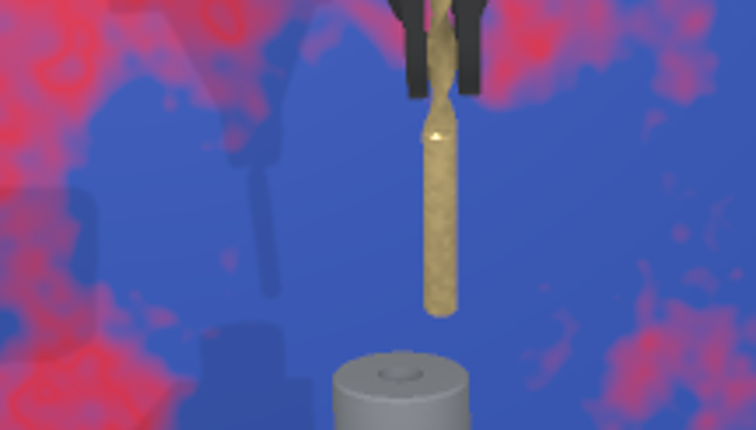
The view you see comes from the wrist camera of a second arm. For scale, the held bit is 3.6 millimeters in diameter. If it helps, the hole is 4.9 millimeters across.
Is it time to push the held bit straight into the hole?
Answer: No. Tilt the held bit's rear end 17.7 deg farther from the camera, pivoting on its leading end. Move the held bit 4.5 mm left and 5.1 mm closer to the camera. Then guide it straight in.
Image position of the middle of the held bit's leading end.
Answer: (440, 309)
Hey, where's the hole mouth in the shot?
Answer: (400, 374)
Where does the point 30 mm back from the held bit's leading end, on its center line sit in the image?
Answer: (439, 70)
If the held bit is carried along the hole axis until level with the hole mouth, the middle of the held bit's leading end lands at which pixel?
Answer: (441, 357)
